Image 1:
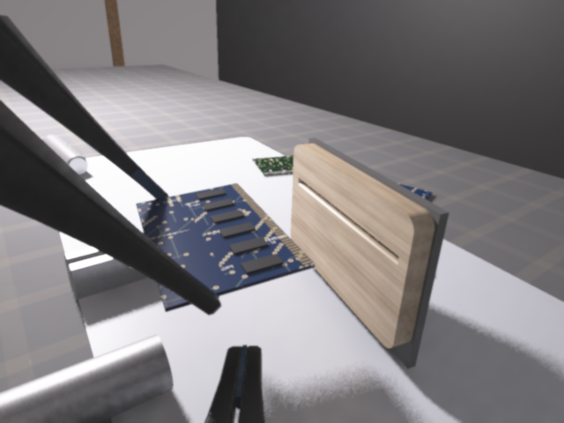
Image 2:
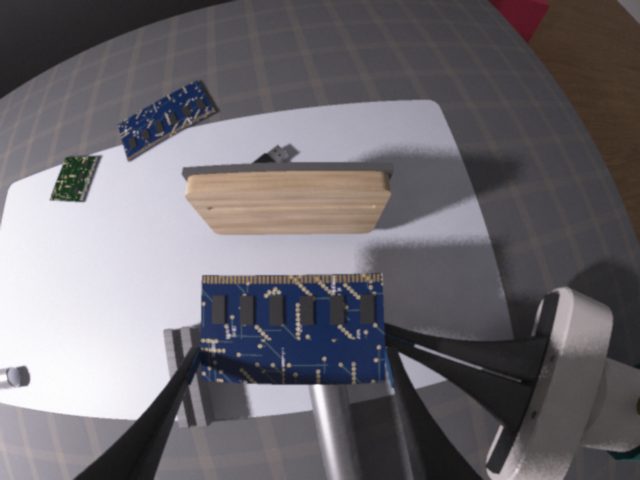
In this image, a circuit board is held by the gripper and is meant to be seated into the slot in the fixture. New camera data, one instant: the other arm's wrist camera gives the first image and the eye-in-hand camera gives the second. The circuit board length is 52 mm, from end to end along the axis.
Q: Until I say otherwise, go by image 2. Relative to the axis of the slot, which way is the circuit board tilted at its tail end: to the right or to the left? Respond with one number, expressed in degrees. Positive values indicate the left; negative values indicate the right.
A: 0

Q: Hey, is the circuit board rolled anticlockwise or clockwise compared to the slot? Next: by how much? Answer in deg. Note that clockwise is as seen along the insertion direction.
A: 2° anticlockwise

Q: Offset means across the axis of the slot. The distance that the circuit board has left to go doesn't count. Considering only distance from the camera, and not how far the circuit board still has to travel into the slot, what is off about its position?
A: It is too close to the camera

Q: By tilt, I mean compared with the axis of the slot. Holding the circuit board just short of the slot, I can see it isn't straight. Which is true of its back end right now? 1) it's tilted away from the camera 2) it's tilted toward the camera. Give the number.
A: 1

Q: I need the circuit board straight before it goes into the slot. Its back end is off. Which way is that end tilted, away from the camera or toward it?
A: Away from the camera.
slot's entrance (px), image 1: x=338, y=213
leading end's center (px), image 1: x=268, y=216
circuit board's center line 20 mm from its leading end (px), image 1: x=224, y=226
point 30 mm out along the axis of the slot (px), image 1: x=282, y=223
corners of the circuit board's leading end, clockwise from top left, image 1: x=238, y=183, x=312, y=260, x=312, y=264, x=238, y=186
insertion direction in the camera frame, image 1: [0.91, -0.14, 0.38]
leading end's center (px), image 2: x=289, y=275
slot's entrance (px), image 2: x=289, y=207
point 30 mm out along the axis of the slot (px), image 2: x=288, y=263
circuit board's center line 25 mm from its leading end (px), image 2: x=290, y=328
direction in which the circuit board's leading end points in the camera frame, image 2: [-0.02, -0.97, 0.24]
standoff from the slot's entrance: 37.1 mm
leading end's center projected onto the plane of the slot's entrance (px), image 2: x=290, y=203
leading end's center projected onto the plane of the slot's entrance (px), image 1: x=340, y=204
